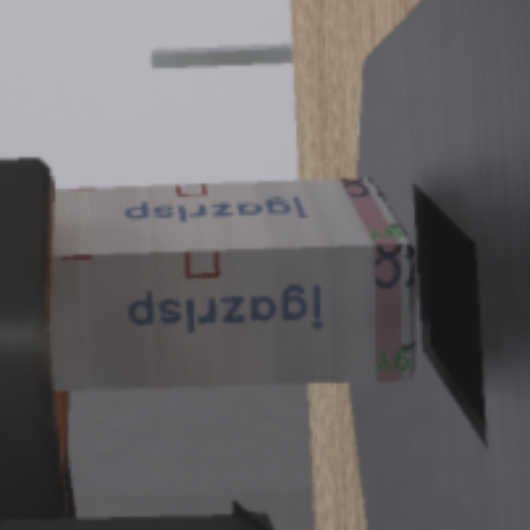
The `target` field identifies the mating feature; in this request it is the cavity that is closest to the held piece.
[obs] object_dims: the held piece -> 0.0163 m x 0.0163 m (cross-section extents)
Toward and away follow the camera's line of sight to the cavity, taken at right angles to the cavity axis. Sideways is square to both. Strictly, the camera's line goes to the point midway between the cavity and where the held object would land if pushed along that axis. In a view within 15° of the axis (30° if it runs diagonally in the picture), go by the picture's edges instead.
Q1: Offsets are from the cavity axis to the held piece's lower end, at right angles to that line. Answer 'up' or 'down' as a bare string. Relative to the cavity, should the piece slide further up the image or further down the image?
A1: down
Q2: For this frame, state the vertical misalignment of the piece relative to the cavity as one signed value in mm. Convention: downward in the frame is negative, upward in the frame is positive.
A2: +3 mm
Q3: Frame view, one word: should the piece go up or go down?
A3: down
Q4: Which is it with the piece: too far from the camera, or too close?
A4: Too far from the camera, 9 mm.
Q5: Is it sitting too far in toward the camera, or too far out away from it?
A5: Too far out away from it
